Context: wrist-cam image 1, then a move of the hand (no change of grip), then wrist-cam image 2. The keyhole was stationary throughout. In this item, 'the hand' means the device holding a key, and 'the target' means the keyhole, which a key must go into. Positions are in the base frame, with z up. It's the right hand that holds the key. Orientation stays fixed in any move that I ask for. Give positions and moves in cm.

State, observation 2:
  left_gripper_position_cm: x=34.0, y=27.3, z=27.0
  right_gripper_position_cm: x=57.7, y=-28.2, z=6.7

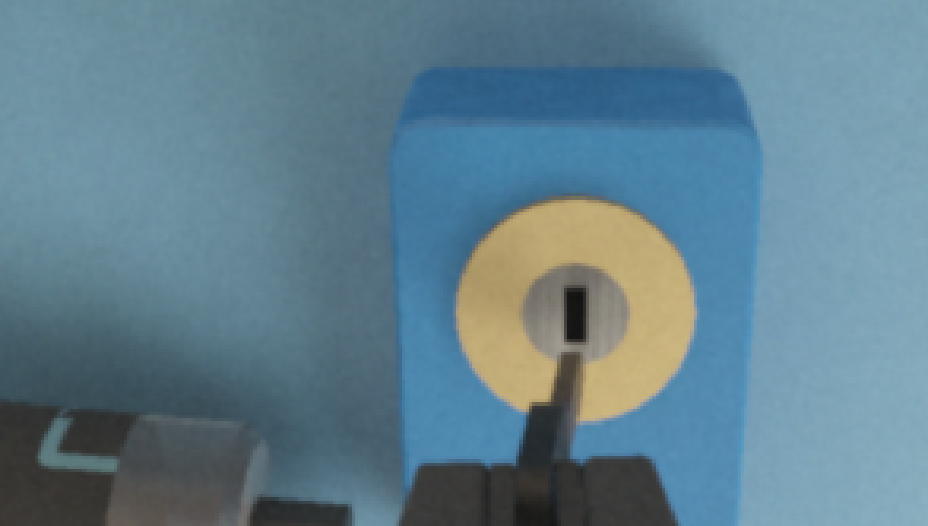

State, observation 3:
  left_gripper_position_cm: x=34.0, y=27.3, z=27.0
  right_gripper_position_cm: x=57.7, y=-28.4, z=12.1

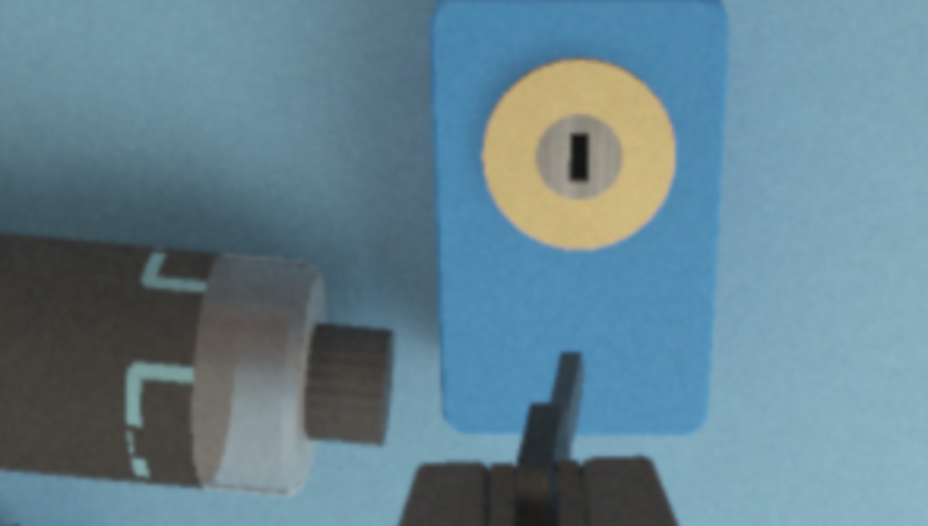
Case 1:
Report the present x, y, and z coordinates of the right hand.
x=57.7, y=-28.4, z=12.1
